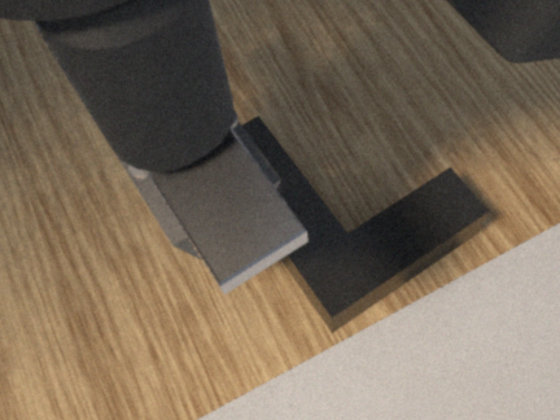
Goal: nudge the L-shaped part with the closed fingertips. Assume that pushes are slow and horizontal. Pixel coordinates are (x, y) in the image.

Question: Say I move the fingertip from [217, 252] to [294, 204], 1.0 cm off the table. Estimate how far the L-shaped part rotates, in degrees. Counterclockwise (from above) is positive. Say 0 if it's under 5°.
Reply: -9
